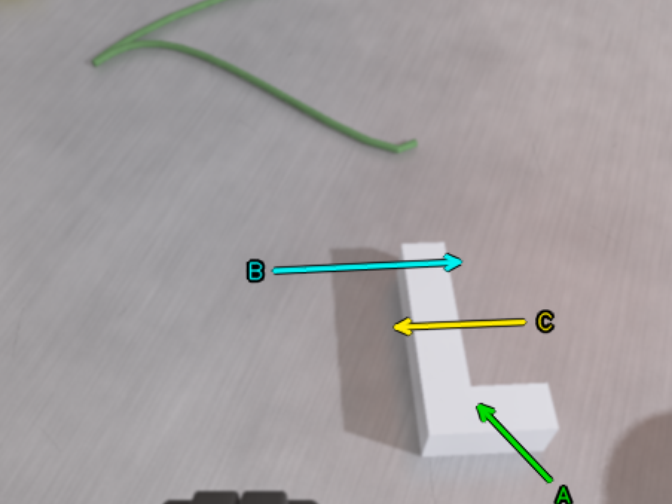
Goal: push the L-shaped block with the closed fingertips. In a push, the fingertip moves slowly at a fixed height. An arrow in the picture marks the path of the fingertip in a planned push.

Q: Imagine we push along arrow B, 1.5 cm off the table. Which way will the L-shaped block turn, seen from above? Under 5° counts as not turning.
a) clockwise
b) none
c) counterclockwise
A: a
